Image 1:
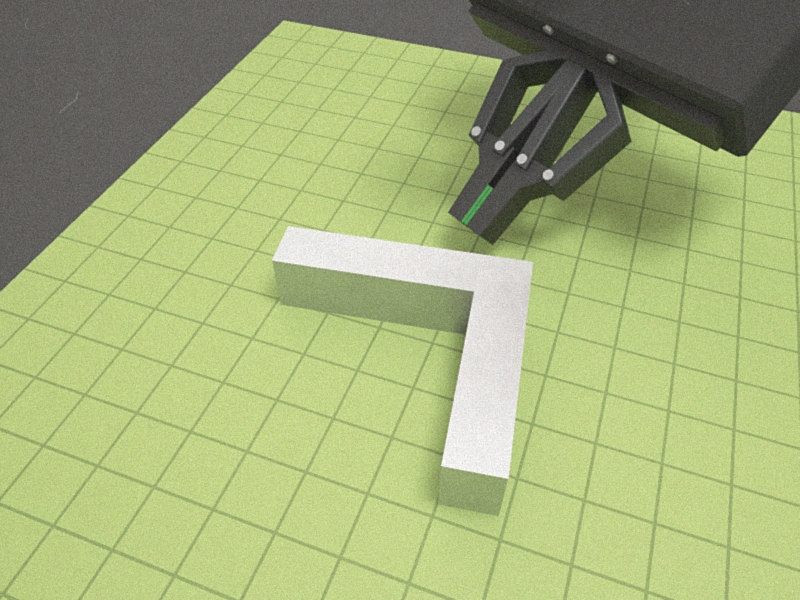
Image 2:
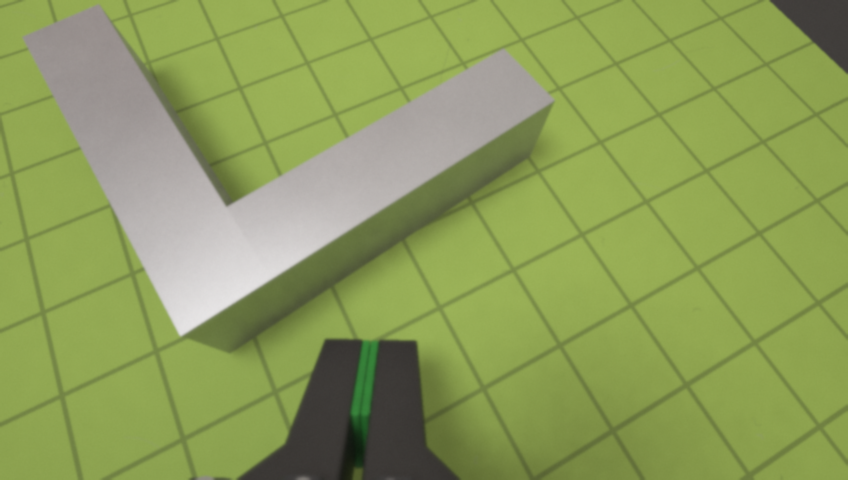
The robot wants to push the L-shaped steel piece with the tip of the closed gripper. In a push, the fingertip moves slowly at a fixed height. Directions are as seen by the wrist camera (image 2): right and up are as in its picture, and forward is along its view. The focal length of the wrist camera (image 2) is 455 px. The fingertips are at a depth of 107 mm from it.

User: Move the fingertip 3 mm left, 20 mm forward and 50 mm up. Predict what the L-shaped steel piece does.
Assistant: It slides, and turns counterclockwise by about 20° (seen from above).

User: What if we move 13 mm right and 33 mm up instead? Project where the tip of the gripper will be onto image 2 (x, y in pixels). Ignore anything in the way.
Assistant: (426, 228)

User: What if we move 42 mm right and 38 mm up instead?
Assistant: (548, 205)
